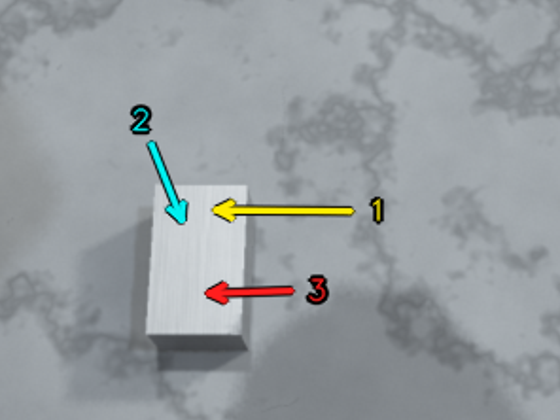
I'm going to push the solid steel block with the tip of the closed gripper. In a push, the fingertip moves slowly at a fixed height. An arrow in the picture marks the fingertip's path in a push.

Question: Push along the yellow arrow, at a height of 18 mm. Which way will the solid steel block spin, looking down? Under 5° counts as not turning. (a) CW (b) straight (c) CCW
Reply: c

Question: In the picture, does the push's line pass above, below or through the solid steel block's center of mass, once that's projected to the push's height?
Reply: Above it

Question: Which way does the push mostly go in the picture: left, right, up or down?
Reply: left
